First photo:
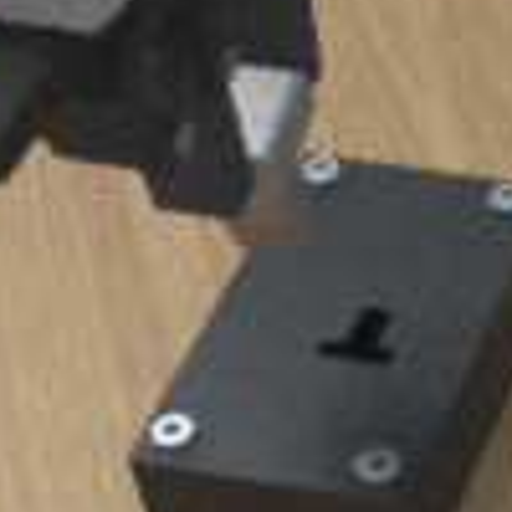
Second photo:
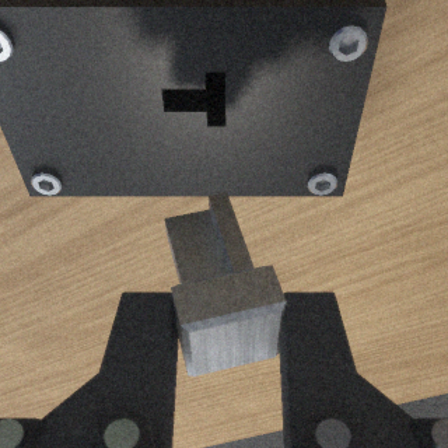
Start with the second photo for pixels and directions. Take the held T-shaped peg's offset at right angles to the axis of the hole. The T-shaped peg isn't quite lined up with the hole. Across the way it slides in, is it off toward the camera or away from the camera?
away

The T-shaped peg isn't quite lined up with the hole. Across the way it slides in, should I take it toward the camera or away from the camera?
toward

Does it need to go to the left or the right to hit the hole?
left

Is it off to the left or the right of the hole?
right

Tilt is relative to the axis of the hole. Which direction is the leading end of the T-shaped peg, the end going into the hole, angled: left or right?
left

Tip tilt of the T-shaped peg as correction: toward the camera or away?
As correction, the tip should be tilted 2° toward the camera.

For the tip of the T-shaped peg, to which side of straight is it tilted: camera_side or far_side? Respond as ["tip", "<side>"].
["tip", "far_side"]
